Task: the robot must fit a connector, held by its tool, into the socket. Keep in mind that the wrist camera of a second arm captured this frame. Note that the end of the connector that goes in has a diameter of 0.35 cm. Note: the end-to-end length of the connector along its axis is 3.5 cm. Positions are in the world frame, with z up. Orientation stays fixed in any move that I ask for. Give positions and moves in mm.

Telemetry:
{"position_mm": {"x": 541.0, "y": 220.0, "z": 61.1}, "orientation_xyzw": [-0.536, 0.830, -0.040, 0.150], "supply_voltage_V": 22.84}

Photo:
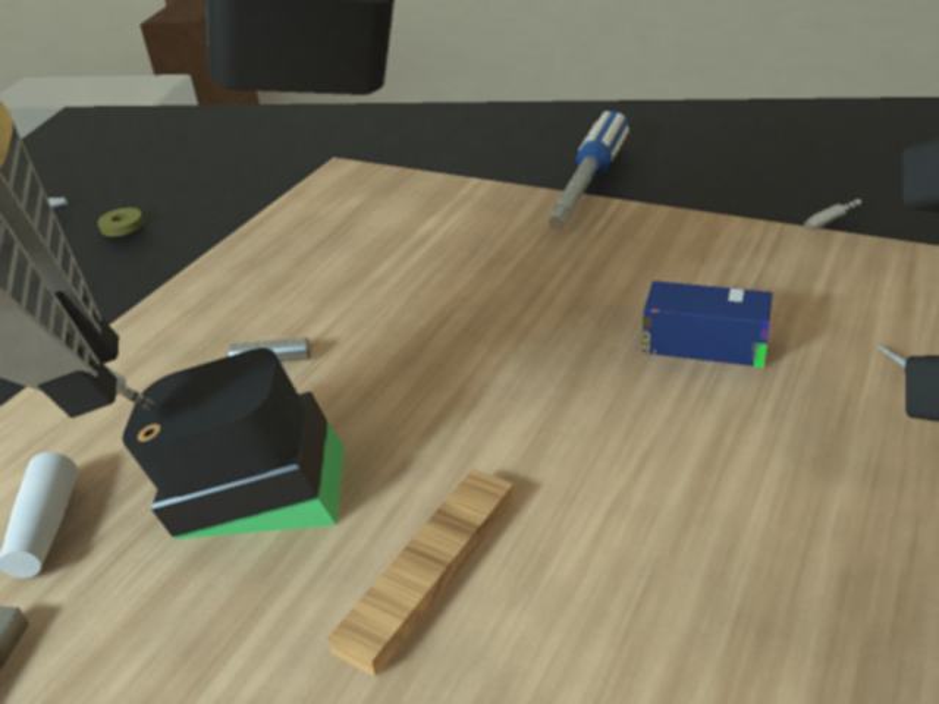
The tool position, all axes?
{"x": 541.0, "y": 220.0, "z": 61.1}
